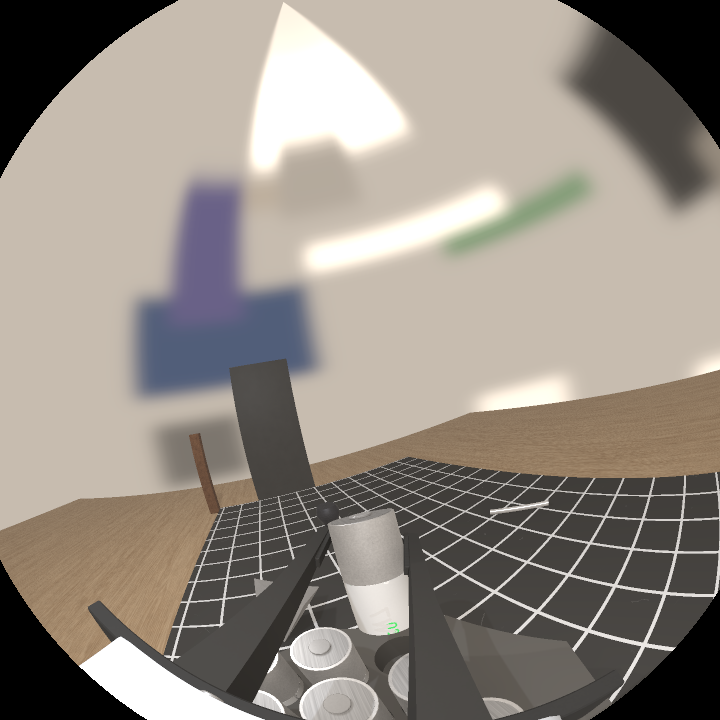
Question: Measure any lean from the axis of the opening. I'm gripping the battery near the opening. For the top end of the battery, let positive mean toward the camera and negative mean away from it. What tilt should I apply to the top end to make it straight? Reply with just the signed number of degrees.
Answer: 18
